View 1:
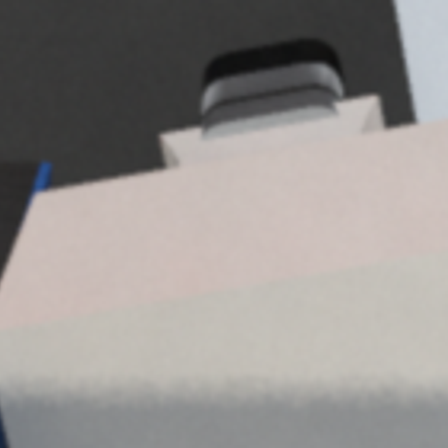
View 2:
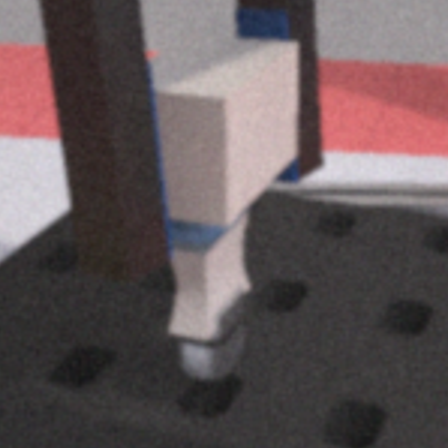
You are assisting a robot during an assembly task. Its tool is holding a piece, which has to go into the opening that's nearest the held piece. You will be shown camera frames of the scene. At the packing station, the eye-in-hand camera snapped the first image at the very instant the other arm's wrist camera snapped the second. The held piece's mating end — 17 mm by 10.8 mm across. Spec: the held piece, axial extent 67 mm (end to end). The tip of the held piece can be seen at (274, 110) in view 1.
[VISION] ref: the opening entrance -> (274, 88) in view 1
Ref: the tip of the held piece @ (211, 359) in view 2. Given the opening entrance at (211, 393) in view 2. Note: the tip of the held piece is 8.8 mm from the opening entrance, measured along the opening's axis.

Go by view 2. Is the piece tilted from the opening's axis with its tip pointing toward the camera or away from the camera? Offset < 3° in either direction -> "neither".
neither
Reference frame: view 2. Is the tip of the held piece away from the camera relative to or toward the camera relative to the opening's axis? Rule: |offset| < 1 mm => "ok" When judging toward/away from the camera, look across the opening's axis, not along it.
ok
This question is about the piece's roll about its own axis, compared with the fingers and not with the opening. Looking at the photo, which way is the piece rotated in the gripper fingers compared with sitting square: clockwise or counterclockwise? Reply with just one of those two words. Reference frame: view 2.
counterclockwise
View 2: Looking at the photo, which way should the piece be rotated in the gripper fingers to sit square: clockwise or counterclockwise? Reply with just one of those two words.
clockwise
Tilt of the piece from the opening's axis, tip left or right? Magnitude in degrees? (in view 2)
0°
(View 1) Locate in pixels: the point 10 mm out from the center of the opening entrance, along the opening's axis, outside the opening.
(275, 116)
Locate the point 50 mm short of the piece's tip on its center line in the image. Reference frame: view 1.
(280, 318)
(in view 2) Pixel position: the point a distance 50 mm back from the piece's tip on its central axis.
(208, 144)
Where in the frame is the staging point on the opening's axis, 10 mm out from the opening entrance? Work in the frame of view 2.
(210, 354)
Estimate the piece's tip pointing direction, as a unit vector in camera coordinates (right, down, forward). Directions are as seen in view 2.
[0.02, 0.91, 0.41]
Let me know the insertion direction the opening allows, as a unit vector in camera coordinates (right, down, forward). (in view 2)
[0.03, 0.91, 0.41]
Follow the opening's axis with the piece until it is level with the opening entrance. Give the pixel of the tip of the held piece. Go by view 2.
(212, 393)
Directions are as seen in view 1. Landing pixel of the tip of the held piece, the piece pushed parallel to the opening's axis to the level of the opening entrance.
(273, 85)
